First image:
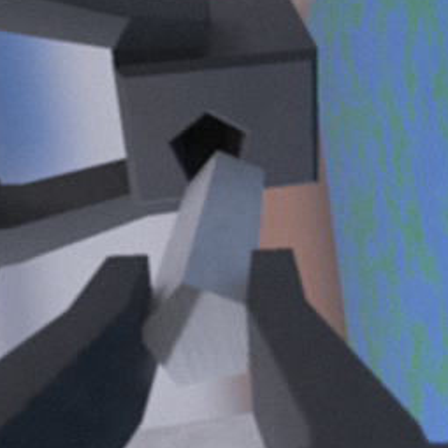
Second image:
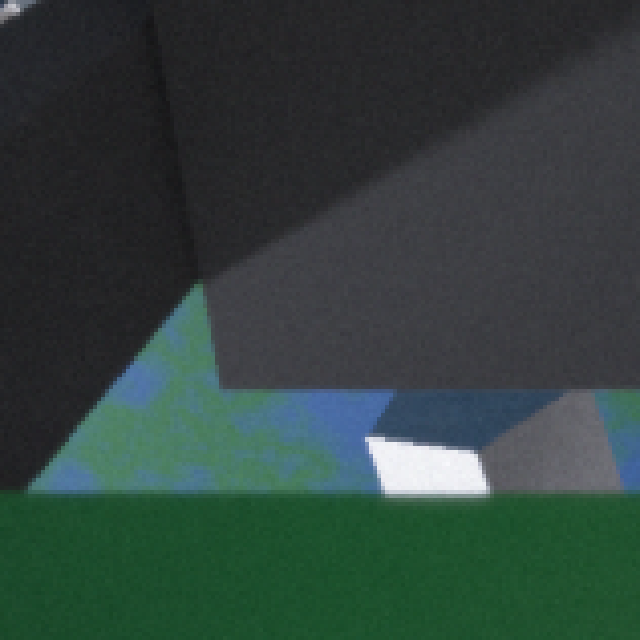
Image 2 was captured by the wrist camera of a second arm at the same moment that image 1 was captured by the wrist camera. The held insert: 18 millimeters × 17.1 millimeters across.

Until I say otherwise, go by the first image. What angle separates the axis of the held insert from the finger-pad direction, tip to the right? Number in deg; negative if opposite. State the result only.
0

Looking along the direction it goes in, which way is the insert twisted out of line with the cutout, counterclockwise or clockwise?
It's twisted 11° counterclockwise out of line.

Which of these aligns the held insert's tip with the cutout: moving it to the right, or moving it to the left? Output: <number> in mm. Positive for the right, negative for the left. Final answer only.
-1.7
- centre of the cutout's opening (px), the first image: (210, 149)
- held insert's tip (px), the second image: (478, 389)
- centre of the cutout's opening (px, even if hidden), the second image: (475, 224)

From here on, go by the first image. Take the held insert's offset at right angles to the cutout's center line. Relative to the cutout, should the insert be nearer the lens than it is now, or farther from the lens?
Nearer

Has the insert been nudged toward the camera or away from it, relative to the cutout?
Away from it

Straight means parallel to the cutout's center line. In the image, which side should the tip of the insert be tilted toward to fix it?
Left

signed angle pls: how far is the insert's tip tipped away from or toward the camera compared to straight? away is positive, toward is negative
+15°

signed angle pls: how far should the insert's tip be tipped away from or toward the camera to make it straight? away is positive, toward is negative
-15°
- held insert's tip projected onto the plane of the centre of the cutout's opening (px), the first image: (219, 153)
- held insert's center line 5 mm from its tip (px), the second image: (496, 441)
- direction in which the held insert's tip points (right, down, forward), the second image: [-0.24, -0.92, -0.31]
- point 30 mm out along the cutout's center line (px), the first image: (227, 215)
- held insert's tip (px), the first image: (229, 190)
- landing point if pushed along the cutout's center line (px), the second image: (461, 209)

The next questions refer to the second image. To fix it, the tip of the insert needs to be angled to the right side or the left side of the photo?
It needs to be angled to the right side.

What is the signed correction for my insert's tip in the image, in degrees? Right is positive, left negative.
11°
